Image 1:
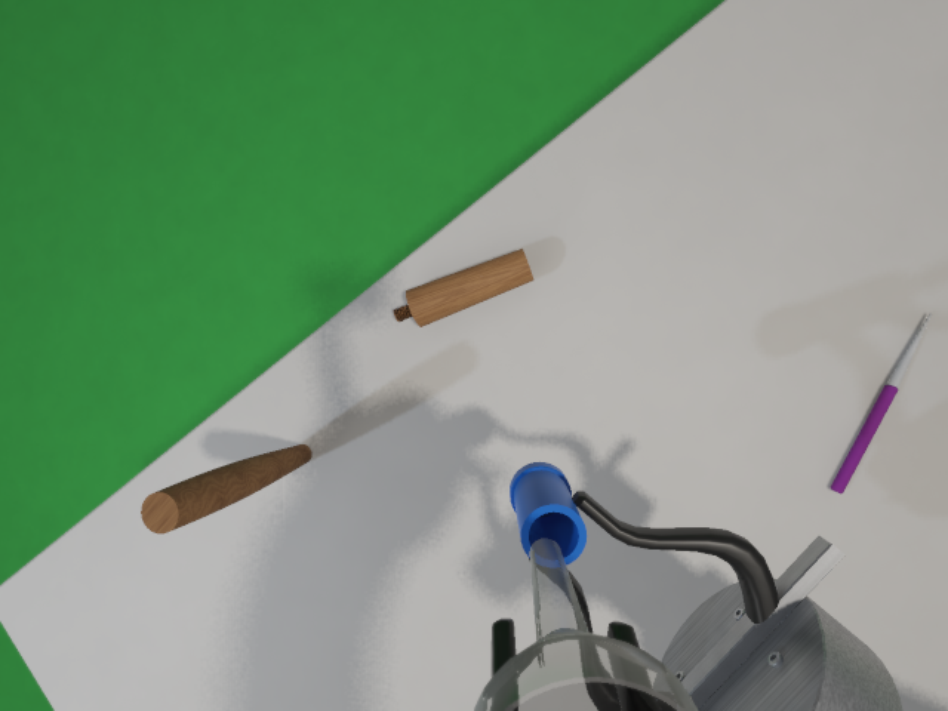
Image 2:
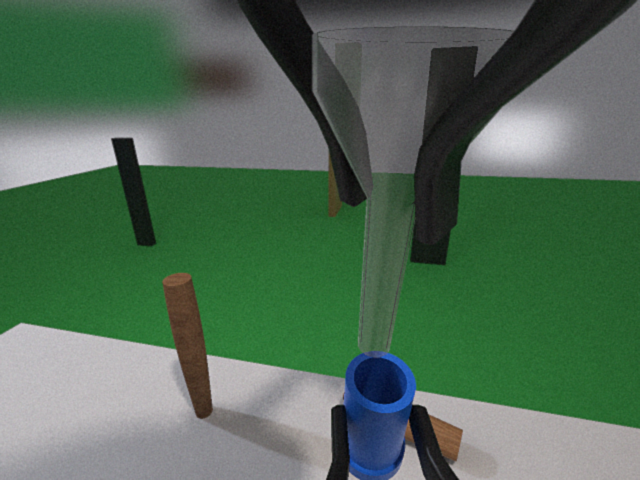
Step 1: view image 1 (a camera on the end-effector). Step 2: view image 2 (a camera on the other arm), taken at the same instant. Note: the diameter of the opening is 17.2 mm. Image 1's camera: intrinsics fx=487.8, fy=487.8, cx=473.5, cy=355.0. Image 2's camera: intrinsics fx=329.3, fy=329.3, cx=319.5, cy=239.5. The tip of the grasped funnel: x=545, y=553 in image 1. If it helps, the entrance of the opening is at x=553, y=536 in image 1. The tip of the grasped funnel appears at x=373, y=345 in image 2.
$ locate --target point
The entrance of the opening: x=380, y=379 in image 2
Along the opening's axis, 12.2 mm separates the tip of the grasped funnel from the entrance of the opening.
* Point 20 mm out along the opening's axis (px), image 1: x=563, y=567
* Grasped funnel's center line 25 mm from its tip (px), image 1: x=554, y=596
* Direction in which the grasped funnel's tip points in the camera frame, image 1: [0.05, -0.04, 1.00]
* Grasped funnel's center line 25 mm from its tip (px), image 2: x=382, y=279
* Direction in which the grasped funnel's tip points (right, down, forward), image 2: [-0.02, 0.88, 0.47]
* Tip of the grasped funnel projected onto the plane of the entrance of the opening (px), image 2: x=370, y=369
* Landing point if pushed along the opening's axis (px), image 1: x=540, y=535
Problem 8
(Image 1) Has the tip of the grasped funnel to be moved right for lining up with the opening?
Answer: Yes
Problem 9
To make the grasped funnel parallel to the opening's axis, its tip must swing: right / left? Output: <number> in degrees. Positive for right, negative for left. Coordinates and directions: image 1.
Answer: -1
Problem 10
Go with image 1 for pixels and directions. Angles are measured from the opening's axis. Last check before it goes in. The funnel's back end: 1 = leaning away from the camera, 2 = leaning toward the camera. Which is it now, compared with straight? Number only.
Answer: 2
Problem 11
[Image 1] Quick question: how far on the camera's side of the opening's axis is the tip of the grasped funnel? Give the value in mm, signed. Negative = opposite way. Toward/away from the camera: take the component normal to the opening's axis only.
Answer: +1.4
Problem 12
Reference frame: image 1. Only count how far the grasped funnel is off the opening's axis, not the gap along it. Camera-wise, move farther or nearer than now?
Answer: Farther
